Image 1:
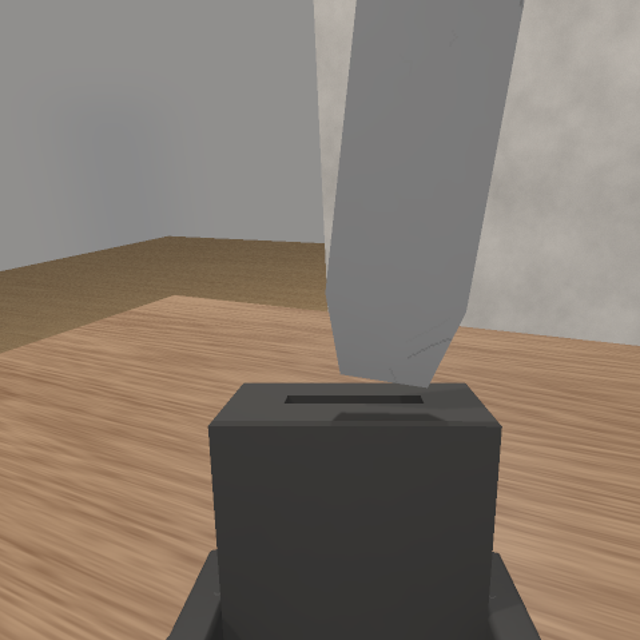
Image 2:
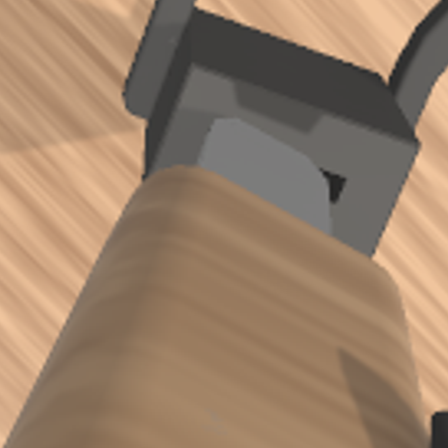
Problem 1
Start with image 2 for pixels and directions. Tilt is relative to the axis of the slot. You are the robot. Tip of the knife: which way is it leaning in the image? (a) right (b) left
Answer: a
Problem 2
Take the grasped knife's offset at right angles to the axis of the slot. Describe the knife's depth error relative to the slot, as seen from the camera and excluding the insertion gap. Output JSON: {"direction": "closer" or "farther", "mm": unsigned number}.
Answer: {"direction": "closer", "mm": 4.7}
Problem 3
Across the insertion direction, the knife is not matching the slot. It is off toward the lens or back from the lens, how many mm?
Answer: Toward the lens, 4.7 mm.
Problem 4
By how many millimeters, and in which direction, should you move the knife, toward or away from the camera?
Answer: 4.7 mm away from the camera
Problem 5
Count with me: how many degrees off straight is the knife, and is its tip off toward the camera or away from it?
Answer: 6 degrees, away from the camera.
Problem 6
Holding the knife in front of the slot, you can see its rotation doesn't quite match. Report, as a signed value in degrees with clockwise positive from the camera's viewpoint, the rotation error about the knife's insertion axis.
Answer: +8 degrees
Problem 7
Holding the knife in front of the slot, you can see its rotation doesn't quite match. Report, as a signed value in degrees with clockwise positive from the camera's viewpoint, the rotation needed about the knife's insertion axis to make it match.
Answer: -8 degrees
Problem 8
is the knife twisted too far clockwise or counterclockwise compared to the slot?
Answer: clockwise
